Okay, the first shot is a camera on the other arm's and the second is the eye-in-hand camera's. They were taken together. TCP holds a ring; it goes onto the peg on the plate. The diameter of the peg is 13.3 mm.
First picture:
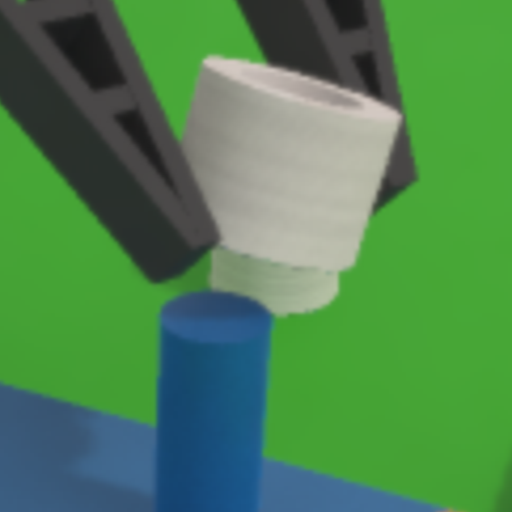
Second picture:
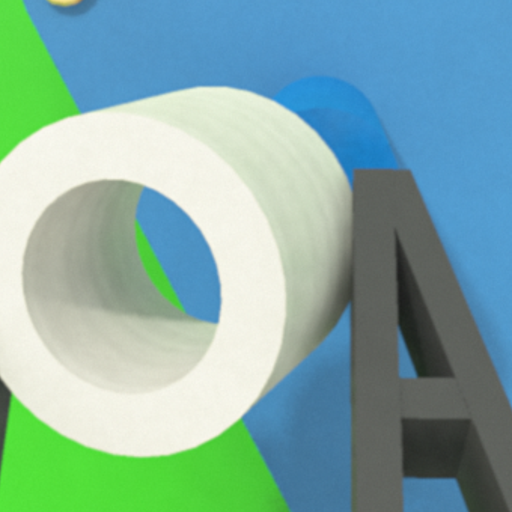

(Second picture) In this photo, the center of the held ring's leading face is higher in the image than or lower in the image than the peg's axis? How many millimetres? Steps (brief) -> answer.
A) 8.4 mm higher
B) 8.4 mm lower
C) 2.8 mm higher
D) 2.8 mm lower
Leading end at [219, 234], peg at [321, 185]
Gap along the axis ≈ 7.0 mm
Pushed straight on, it lands at [225, 217]
Its miss has a component of 32.2 px down in the image
Scale that way ≈ 11.64 px/mm
Offset = 32.2 / 11.64 = 2.8 mm
Answer: D

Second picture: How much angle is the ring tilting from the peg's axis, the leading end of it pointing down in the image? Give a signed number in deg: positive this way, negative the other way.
-1

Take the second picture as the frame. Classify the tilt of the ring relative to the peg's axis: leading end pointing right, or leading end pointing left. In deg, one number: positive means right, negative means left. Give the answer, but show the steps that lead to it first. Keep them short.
Leading end at [219, 234]
10 mm back along its center line: [168, 261]
If it were straight, that would be at [209, 262]
The difference has a component of 42.4 px left
At about 13.8 px/mm, that's 42.4 / 13.8 = 3.1 mm
Its back end leans asin(3.1 / 10) = 18° that way, so its leading end points right
Answer: +18
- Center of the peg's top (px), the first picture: [215, 316]
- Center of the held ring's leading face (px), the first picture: [257, 236]
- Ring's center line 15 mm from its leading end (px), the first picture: [294, 113]
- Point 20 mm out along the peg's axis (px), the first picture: [224, 156]
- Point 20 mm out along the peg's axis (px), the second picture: [323, 233]
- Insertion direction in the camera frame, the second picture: [0.01, -0.17, 0.99]
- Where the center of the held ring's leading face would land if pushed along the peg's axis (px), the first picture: [254, 289]

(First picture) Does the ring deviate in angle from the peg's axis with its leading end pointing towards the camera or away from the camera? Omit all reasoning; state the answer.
Towards
